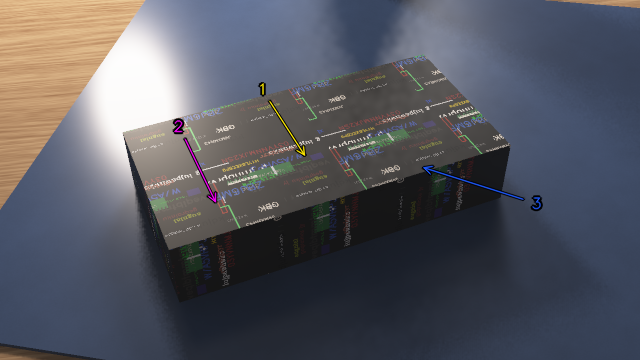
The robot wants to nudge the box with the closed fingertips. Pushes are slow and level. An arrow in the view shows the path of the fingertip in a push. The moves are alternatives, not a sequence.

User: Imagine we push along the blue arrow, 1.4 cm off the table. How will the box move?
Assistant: It slides, and turns counterclockwise by about 15° (seen from above).

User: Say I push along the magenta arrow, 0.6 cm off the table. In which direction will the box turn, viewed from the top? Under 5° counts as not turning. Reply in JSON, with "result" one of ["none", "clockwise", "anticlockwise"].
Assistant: {"result": "anticlockwise"}
